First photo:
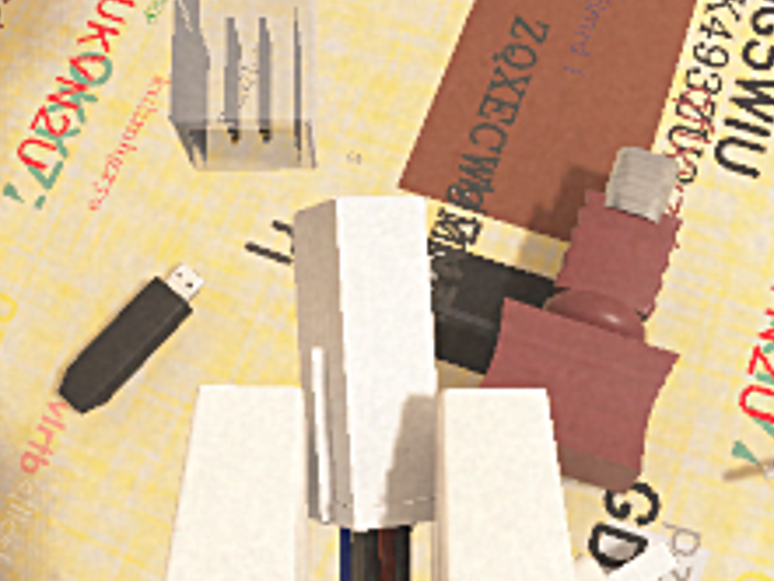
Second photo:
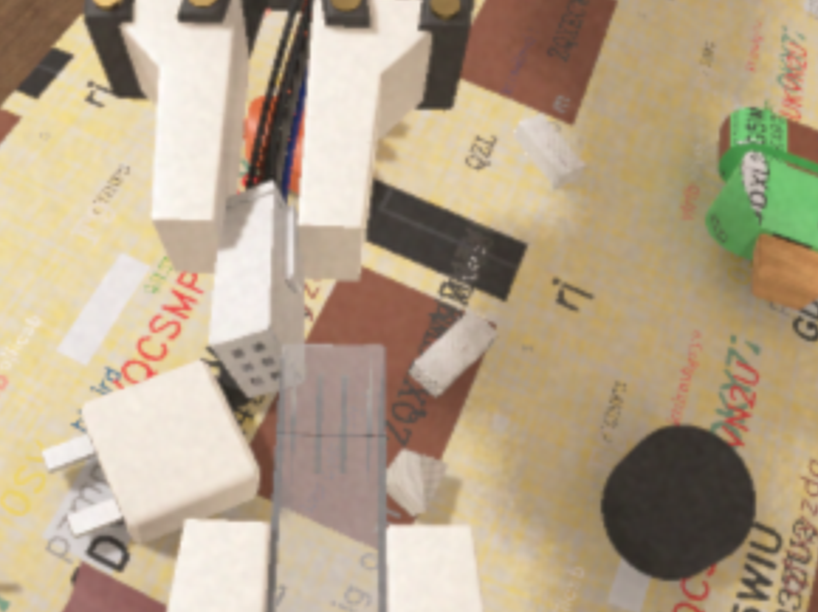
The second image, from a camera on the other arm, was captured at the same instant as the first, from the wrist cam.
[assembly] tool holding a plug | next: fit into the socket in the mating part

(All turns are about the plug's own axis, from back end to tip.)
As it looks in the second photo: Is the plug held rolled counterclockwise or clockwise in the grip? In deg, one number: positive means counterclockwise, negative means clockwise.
22.7

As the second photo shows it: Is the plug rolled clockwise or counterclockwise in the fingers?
counterclockwise

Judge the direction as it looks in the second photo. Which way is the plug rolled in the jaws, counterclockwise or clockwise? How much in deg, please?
counterclockwise, 22.7 degrees
